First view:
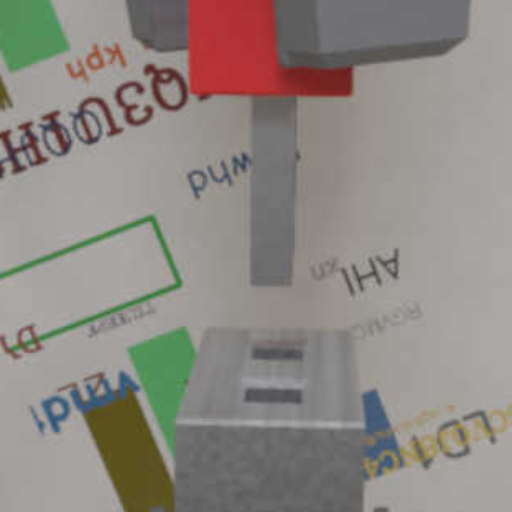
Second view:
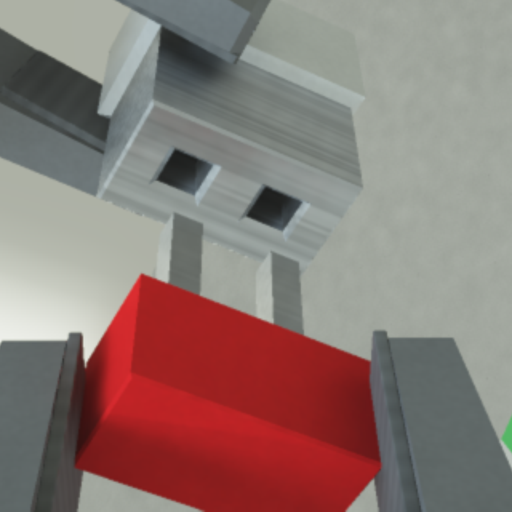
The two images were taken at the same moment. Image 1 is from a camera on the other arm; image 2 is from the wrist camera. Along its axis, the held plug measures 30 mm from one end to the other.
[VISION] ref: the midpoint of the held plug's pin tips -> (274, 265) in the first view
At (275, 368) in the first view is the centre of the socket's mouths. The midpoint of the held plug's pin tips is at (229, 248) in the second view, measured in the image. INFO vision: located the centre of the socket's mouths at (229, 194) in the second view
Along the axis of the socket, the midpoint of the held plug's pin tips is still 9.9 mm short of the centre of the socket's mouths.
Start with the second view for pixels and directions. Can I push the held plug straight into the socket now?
Yes. It's lined up and straight, so guide it straight in.

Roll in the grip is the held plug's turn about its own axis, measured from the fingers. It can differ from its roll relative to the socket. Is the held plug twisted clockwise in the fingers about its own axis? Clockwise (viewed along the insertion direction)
yes
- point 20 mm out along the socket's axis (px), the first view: (277, 157)
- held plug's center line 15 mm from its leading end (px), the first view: (275, 103)
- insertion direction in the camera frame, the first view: [-0.01, 0.99, 0.17]
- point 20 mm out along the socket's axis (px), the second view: (228, 313)
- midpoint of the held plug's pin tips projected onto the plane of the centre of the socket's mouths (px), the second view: (230, 193)
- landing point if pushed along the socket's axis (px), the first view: (272, 368)

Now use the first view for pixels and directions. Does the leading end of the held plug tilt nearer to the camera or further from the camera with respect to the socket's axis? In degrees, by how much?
0 degrees
